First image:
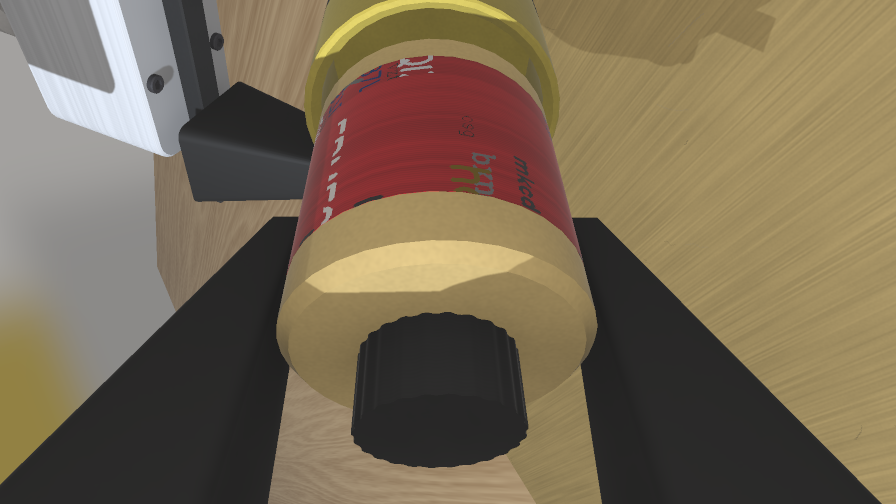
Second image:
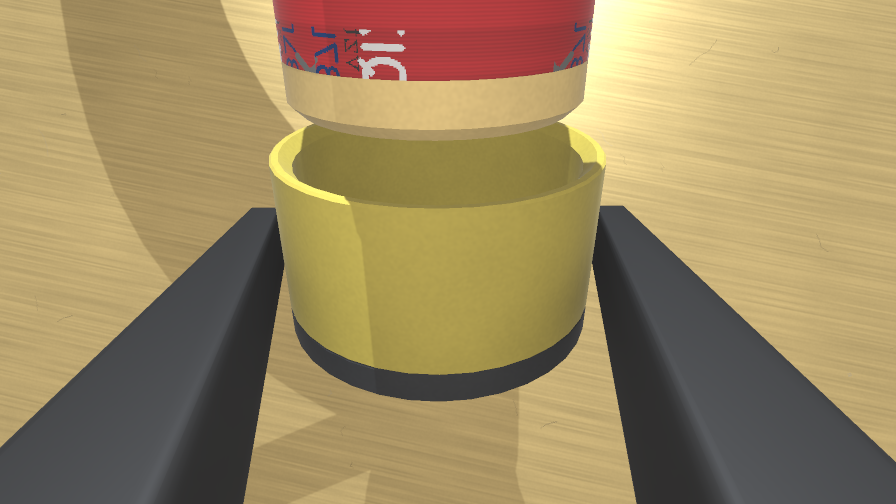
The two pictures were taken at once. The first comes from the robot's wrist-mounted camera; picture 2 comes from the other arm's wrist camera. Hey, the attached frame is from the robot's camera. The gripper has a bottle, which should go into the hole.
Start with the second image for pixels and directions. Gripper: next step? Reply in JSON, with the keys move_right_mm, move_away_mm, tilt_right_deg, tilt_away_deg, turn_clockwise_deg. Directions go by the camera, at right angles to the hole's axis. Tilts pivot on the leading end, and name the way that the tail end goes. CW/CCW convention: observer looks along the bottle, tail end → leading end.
{"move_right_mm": 0.3, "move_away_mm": 0.0, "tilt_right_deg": 0, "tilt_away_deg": 0, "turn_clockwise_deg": 0}
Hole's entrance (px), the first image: (433, 122)
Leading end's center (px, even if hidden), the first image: (433, 140)
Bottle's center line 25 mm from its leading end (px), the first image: (435, 222)
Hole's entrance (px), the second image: (438, 144)
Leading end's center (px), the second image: (436, 102)
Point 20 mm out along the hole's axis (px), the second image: (437, 20)
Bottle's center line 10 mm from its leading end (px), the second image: (435, 39)
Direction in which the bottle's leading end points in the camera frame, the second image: [0.00, 0.88, 0.47]
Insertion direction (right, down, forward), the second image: [0.00, 0.88, 0.47]
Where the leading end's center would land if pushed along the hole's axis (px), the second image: (436, 144)
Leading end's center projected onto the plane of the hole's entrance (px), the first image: (433, 121)

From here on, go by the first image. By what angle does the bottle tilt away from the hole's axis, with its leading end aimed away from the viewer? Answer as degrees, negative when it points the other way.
0
